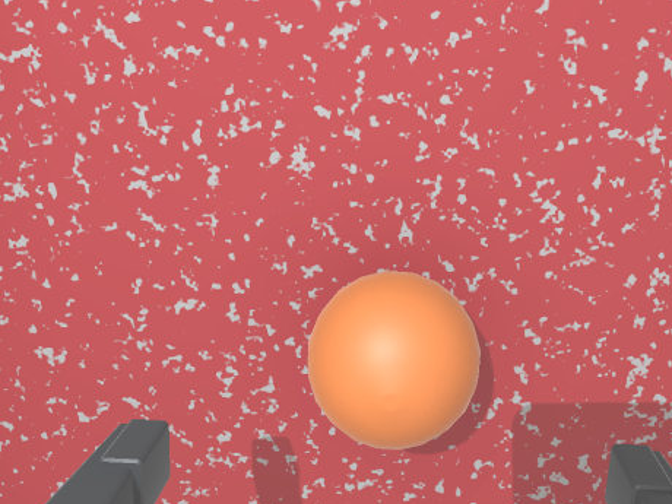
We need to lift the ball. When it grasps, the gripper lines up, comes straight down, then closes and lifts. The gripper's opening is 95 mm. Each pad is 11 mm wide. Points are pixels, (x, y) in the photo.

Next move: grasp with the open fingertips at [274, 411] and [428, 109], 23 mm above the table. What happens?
A finger catches its edge, and pushes it aside.
